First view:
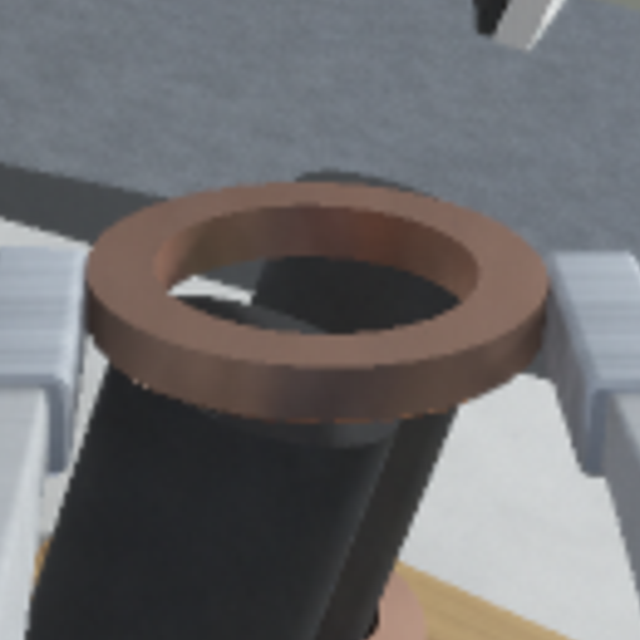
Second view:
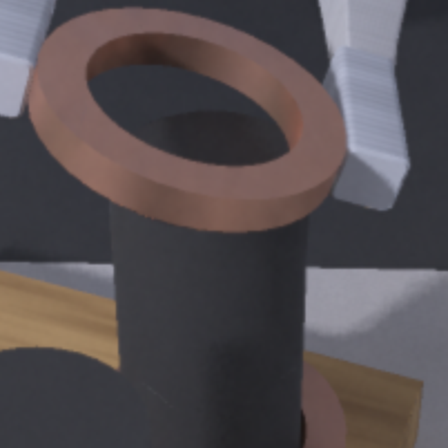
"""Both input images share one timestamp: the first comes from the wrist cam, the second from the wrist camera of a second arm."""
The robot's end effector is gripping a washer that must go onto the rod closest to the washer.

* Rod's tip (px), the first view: (262, 367)
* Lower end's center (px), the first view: (315, 319)
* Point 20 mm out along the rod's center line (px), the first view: (336, 156)
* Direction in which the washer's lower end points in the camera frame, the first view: [0.00, 0.92, 0.39]
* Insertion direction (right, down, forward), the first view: [-0.29, 0.88, 0.38]
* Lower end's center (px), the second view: (185, 128)
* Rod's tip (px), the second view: (209, 166)
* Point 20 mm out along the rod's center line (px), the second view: (208, 26)
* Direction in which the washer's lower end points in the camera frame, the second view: [-0.32, 0.81, 0.48]
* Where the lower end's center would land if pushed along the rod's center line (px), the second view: (186, 165)
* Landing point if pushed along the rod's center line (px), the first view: (294, 376)

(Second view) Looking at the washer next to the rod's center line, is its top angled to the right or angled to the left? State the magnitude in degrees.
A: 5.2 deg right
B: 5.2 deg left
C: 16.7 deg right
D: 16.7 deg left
C
